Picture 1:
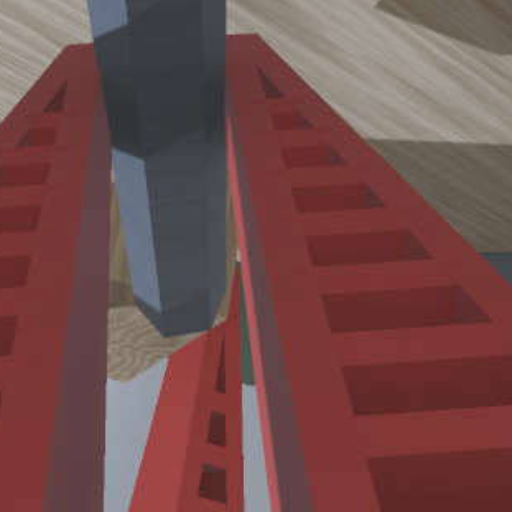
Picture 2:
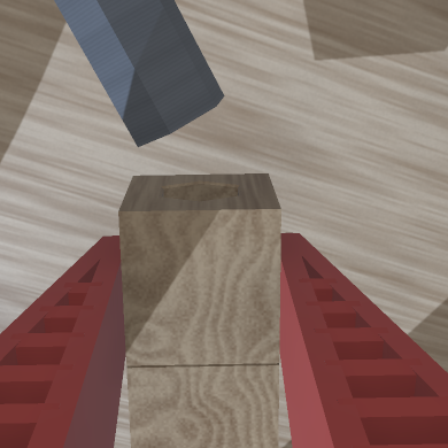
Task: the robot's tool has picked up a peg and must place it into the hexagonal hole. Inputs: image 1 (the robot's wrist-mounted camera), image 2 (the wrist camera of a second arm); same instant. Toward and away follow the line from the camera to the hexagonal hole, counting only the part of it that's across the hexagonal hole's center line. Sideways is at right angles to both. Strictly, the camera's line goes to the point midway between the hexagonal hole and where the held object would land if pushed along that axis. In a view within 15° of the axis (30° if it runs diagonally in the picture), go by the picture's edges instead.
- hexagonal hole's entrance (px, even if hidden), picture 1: (175, 226)
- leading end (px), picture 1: (181, 297)
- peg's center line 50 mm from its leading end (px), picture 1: (168, 132)
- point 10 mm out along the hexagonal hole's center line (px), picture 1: (199, 206)
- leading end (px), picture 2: (181, 121)
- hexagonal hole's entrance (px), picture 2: (200, 190)
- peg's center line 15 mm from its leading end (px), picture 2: (130, 27)
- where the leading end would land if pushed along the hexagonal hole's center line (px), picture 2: (184, 219)
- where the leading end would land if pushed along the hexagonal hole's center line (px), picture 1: (144, 322)

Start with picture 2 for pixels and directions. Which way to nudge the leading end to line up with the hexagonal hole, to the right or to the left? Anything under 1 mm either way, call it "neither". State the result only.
right

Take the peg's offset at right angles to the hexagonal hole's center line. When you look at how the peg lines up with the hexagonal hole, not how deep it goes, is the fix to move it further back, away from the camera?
Yes

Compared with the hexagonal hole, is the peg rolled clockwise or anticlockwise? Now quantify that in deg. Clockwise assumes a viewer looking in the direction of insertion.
clockwise, 11 degrees

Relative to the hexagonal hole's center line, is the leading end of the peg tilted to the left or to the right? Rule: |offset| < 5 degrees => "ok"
right

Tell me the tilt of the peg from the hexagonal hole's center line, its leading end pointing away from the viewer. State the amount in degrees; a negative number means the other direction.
-1

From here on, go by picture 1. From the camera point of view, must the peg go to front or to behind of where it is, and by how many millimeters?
To behind, 17.2 mm
